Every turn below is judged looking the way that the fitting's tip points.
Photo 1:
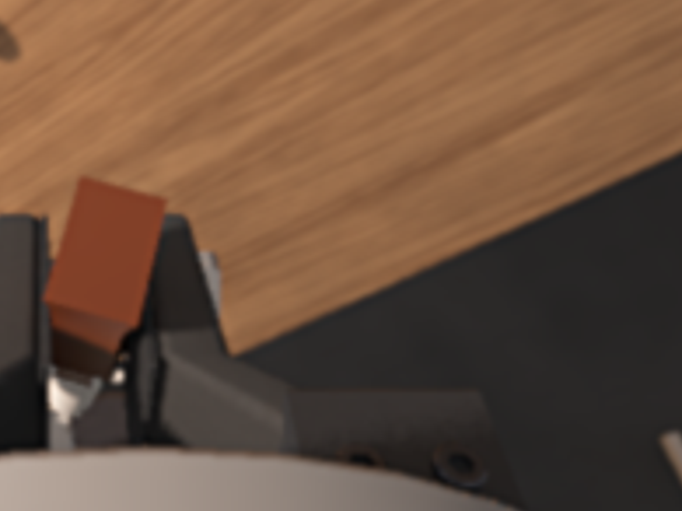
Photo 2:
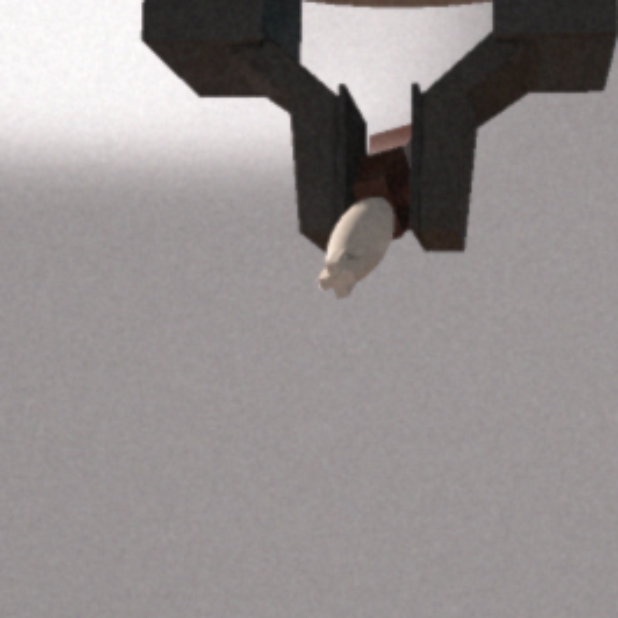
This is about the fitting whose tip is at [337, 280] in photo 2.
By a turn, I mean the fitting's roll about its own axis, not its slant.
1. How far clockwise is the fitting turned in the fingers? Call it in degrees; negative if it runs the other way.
15.8
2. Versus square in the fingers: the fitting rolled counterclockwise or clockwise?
Clockwise
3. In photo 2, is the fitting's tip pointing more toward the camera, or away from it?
Toward
